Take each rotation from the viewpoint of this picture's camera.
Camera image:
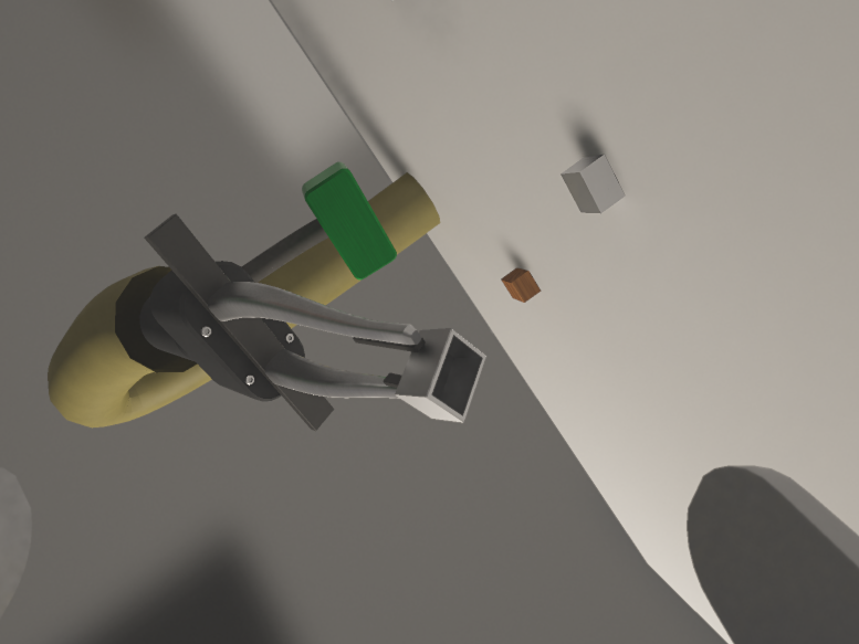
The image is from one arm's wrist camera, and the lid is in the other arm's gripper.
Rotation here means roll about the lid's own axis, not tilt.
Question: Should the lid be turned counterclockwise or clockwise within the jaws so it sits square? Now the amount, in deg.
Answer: clockwise, 17 degrees

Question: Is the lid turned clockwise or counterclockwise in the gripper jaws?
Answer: counterclockwise
